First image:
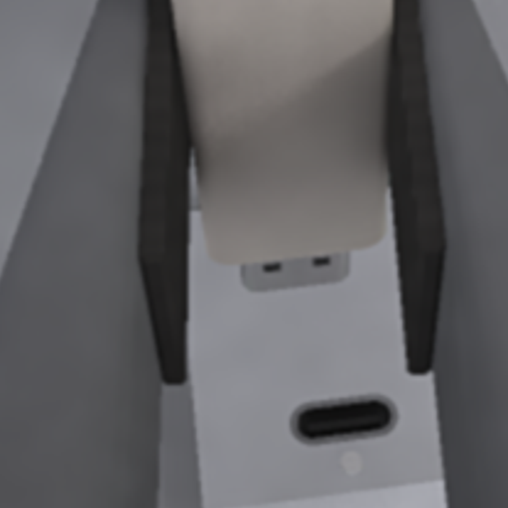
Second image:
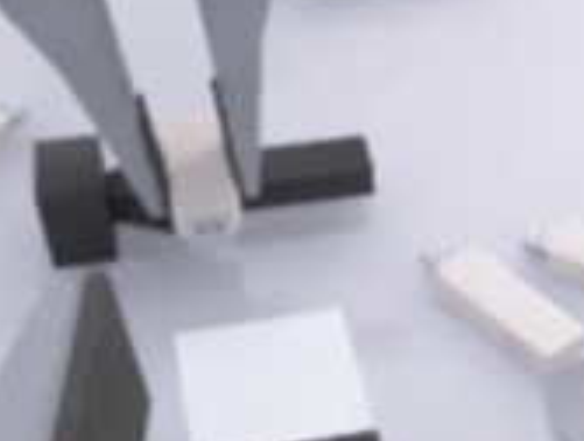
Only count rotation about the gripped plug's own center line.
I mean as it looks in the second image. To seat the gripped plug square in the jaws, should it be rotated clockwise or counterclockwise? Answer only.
Counterclockwise
